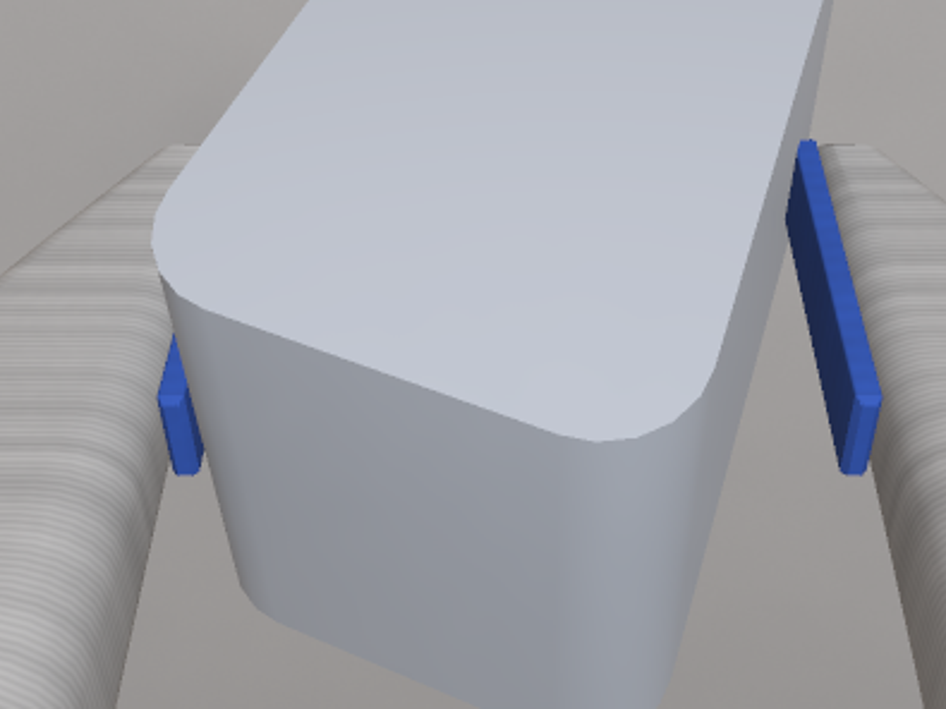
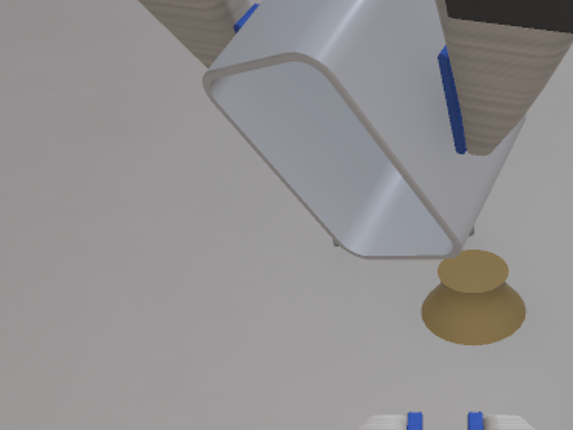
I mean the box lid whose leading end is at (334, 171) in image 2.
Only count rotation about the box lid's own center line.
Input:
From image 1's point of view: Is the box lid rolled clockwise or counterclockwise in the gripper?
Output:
Clockwise
